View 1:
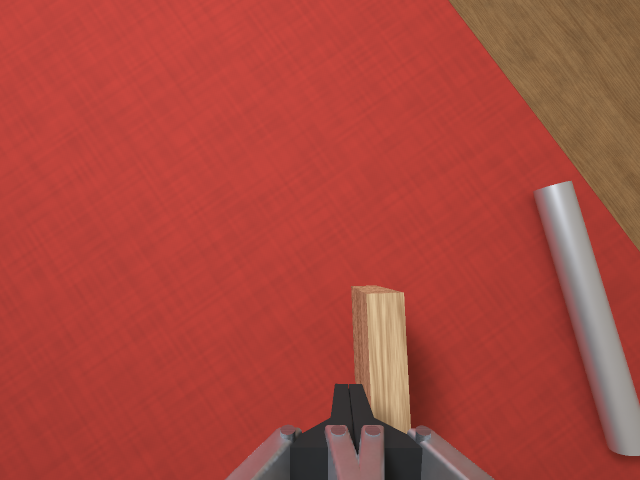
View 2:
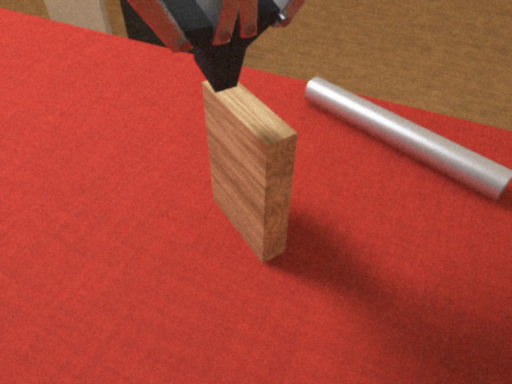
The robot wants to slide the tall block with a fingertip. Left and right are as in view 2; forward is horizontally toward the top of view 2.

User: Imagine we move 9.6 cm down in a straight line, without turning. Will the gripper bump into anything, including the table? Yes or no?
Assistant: Yes
